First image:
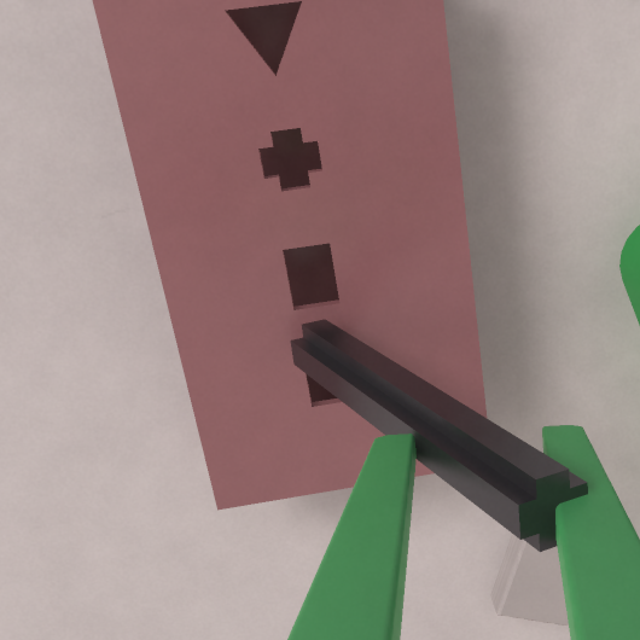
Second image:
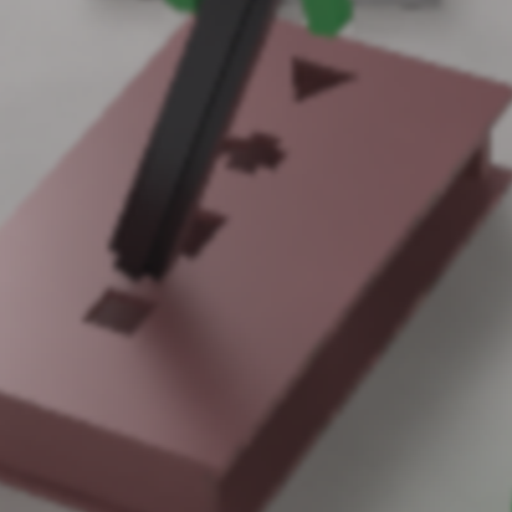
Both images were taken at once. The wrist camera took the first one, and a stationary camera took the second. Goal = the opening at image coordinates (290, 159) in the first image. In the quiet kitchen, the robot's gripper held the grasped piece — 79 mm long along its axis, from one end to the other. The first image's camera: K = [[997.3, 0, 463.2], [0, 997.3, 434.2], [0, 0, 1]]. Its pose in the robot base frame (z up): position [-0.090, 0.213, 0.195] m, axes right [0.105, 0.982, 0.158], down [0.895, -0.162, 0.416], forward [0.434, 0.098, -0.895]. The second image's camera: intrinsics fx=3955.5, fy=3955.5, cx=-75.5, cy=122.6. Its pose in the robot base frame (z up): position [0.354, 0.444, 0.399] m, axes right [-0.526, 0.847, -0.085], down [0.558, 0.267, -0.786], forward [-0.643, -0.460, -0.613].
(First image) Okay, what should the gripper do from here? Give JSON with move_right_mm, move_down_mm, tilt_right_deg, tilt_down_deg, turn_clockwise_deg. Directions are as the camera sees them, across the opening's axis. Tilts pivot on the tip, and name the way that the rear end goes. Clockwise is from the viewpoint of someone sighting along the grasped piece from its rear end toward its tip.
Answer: {"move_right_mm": -2.3, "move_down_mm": -32.8, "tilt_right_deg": -19, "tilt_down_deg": 4, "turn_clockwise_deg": -2}

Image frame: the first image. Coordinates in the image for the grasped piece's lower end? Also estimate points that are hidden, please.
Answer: (316, 346)

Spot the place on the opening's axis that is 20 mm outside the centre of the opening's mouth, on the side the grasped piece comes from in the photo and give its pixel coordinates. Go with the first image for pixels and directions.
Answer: (291, 182)

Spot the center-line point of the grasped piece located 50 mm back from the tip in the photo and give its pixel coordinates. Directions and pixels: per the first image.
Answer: (441, 432)

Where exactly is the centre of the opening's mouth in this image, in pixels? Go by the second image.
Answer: (253, 152)

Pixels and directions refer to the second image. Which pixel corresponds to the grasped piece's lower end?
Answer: (140, 258)

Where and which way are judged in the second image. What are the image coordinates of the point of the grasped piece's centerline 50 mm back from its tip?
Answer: (231, 26)

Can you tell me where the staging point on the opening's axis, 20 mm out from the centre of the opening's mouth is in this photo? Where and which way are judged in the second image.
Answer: (248, 49)

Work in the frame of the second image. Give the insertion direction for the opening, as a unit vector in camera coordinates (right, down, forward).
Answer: [0.08, 0.79, 0.61]

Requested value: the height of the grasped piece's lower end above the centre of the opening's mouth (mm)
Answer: 3.3 mm

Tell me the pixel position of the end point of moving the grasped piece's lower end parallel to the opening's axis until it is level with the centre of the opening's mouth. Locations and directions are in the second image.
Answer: (141, 275)

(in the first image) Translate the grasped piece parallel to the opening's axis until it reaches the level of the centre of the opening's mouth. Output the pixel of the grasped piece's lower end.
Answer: (316, 340)
